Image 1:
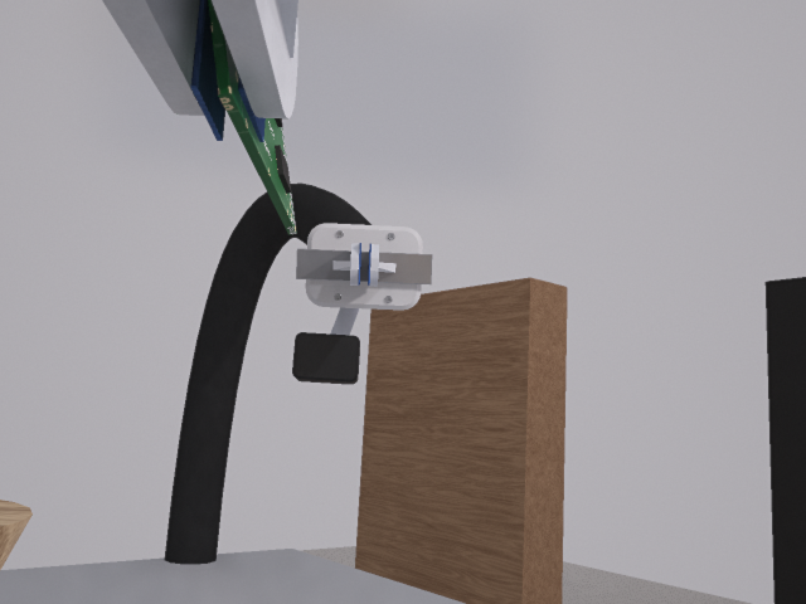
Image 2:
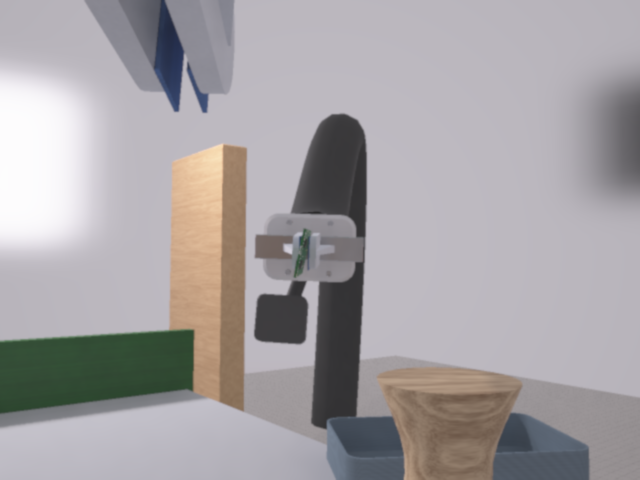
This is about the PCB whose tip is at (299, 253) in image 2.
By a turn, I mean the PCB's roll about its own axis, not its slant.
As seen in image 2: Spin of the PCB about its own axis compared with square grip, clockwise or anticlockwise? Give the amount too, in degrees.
clockwise, 10 deg
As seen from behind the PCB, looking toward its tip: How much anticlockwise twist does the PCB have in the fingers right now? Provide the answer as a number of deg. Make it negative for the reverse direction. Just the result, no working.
10
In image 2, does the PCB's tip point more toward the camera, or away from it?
toward
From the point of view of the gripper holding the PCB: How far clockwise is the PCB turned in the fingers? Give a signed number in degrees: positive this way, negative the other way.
-10
